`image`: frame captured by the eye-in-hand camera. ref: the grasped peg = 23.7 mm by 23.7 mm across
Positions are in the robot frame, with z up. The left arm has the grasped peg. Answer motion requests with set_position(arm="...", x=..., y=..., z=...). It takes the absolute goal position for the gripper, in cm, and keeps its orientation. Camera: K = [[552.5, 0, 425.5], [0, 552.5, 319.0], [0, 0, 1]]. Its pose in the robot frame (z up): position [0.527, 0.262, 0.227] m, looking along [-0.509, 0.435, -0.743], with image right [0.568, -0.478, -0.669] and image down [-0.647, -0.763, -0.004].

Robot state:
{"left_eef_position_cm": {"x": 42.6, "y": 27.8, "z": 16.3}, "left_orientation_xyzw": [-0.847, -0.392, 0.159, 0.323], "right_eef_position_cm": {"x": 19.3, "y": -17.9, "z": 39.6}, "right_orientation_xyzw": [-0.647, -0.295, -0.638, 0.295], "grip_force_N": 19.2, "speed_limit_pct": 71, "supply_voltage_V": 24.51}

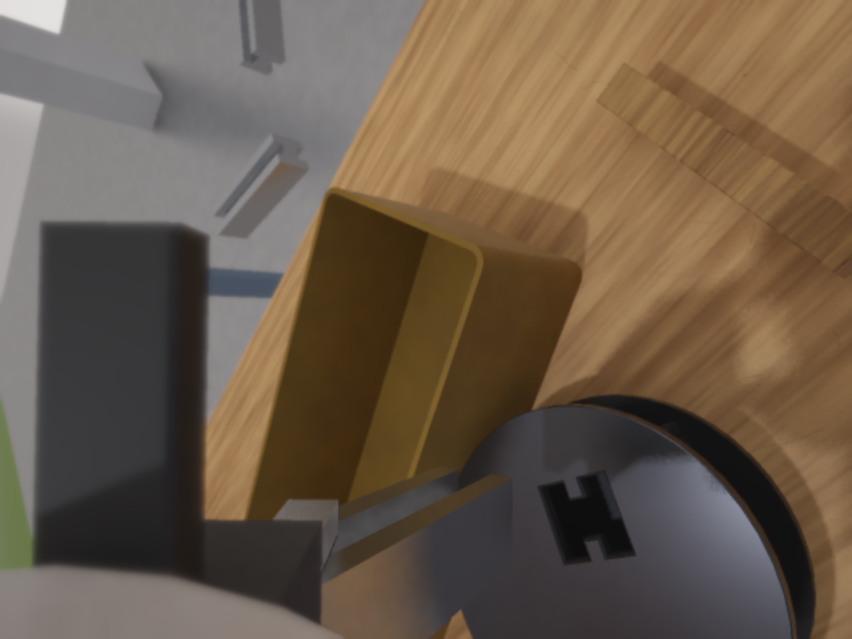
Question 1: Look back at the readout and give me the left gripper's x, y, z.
{"x": 42.6, "y": 27.8, "z": 16.3}
